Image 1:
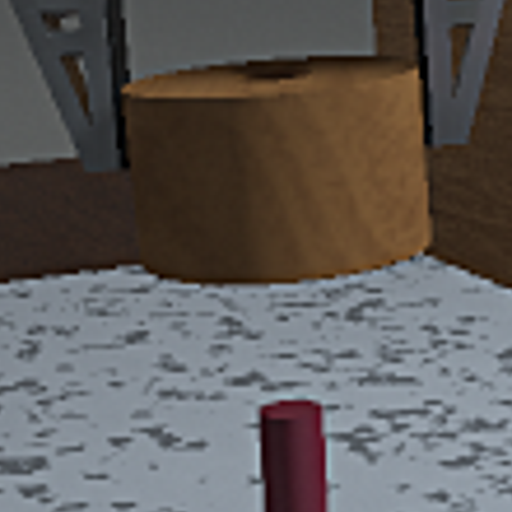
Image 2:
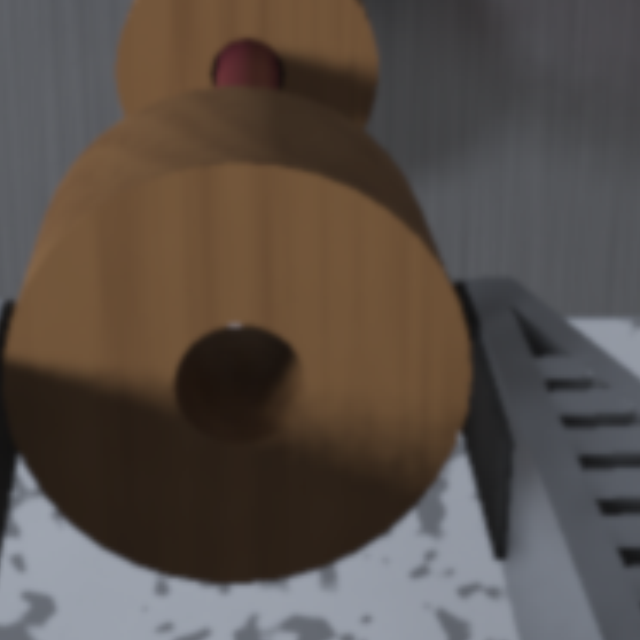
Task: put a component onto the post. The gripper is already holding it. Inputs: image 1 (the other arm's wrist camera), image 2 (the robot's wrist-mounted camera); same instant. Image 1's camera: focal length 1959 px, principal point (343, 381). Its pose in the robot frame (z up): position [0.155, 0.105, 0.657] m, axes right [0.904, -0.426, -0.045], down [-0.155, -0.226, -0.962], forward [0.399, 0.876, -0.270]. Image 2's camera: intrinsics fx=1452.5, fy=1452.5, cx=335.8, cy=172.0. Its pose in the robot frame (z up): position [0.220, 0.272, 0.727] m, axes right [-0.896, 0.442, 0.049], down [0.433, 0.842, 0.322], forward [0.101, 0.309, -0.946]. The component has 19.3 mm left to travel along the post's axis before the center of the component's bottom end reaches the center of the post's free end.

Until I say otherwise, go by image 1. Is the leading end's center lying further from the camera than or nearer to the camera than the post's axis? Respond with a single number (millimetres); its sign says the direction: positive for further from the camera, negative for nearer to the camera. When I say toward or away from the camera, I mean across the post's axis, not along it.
0.2

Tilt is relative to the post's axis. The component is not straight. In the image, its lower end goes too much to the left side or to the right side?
right

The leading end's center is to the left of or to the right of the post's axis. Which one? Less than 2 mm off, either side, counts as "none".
none
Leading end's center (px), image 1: (285, 252)
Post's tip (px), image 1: (290, 409)
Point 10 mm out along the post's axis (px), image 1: (286, 329)
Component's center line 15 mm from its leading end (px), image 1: (274, 126)
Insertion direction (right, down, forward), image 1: [0.05, 0.96, 0.27]
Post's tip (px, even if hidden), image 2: (243, 197)
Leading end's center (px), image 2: (235, 275)
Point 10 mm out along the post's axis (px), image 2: (242, 234)
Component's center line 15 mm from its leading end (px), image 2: (238, 350)
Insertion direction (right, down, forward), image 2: [-0.05, -0.32, 0.95]
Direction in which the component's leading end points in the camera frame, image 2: [-0.08, -0.32, 0.94]
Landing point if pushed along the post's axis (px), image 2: (239, 200)
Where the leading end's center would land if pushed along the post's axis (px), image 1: (294, 408)

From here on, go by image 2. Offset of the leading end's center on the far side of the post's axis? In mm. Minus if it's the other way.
0.3

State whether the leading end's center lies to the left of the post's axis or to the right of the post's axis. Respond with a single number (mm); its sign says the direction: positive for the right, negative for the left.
-0.4
